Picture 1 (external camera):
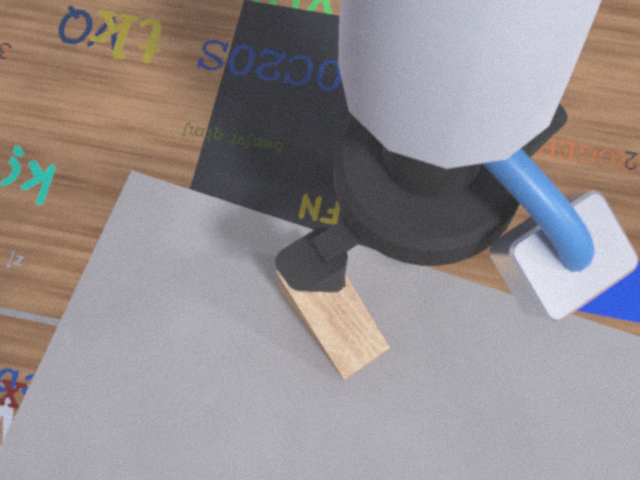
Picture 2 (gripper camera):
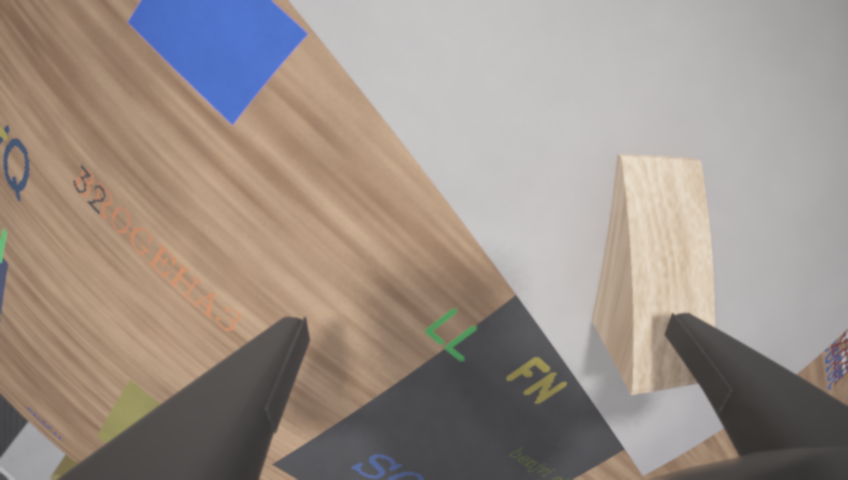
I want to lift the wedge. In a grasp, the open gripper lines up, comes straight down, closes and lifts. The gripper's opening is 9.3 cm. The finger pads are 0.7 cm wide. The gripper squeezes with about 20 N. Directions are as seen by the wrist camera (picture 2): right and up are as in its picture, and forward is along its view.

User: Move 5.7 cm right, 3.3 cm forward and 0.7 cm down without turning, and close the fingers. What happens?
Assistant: It's held firmly, and lifts cleanly.

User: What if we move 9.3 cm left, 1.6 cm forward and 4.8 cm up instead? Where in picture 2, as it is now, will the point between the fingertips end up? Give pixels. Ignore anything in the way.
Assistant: (183, 156)
